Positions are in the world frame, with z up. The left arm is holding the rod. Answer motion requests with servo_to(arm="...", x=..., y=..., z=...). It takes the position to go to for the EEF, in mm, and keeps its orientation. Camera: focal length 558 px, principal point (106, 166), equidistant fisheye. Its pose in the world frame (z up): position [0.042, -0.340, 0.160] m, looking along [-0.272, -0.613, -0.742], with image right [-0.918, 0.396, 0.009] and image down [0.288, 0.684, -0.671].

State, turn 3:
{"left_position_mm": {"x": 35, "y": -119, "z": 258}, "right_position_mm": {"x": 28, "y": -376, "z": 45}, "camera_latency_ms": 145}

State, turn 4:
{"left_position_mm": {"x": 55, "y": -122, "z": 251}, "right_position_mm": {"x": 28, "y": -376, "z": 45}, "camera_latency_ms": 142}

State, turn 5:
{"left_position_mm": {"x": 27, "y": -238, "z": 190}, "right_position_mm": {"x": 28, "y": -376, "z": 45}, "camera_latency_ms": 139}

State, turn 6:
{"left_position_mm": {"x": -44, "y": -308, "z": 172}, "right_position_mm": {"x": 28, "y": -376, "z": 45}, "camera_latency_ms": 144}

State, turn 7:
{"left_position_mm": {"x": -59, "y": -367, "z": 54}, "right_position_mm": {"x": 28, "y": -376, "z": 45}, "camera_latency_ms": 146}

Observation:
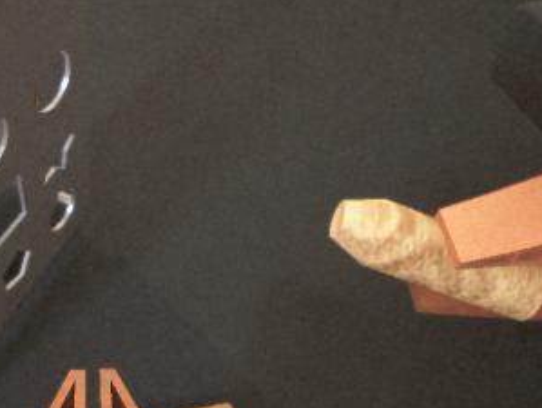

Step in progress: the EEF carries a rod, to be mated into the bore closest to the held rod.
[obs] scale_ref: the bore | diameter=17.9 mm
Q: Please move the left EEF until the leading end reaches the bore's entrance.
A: servo_to(arm="left", x=-11, y=-435, z=60)

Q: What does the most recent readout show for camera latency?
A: 146 ms

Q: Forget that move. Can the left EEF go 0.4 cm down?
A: servo_to(arm="left", x=-59, y=-367, z=50)
